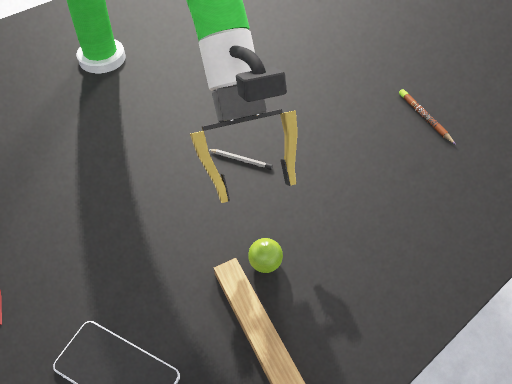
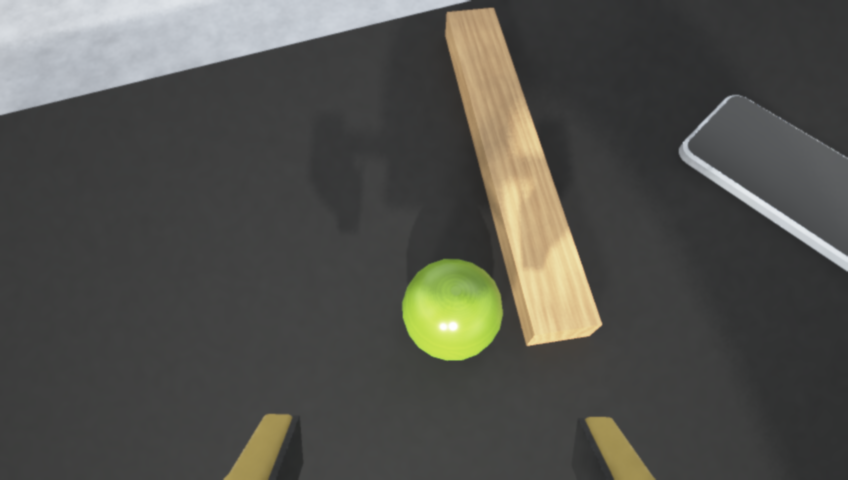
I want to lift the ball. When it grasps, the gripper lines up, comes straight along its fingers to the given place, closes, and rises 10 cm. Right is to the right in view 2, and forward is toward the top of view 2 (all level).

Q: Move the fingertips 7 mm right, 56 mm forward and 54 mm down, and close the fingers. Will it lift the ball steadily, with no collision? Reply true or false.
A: true
